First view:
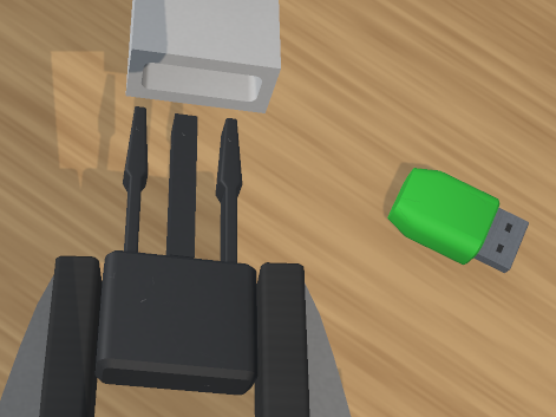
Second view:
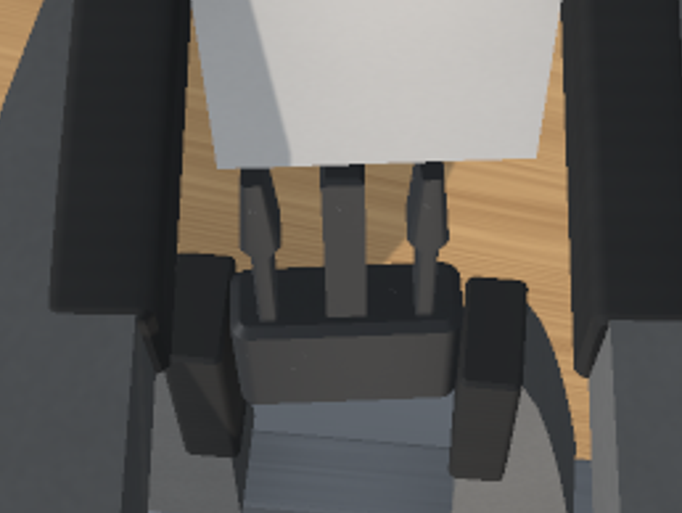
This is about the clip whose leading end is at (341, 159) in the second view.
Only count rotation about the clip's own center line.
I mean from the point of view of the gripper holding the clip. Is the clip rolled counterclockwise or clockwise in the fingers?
Clockwise
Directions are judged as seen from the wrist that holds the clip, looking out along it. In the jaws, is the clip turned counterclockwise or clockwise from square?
Clockwise
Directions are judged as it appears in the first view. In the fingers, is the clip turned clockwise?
Yes
